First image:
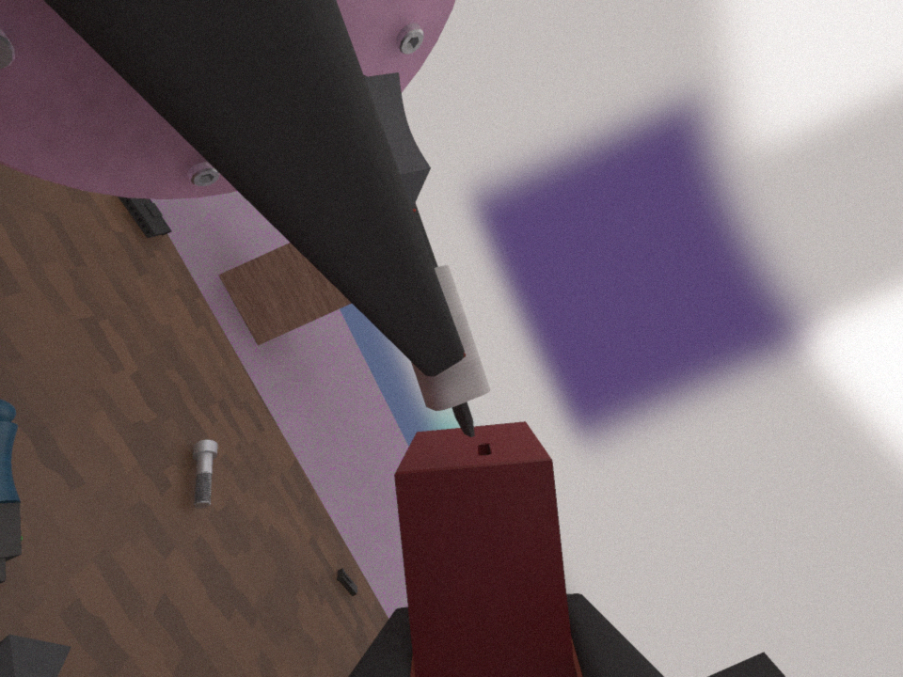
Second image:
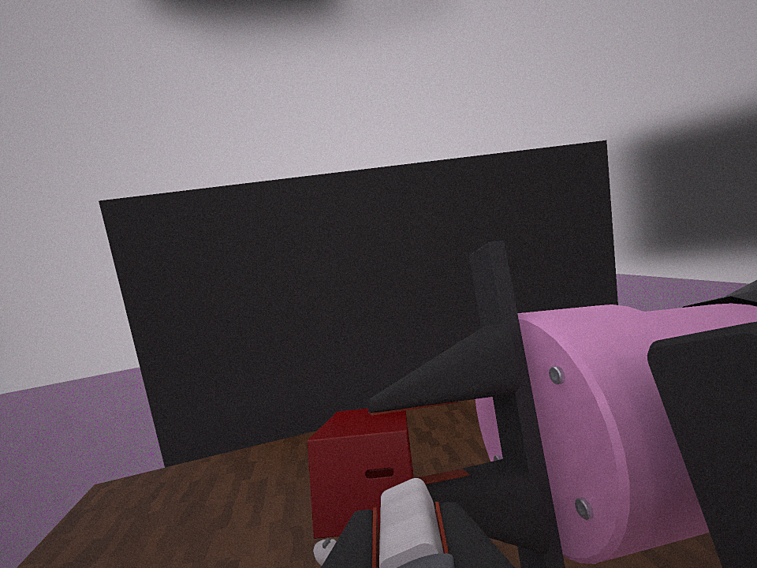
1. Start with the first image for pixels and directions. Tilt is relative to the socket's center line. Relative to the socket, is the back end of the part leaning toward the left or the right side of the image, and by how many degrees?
Toward the left side, 13 degrees
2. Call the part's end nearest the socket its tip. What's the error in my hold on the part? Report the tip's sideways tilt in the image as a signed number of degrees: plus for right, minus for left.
13°
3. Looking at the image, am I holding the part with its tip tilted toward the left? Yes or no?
No
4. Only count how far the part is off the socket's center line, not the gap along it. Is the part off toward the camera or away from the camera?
toward the camera
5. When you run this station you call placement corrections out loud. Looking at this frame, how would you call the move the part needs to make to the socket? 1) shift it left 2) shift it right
2
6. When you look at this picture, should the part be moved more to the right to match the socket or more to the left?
right
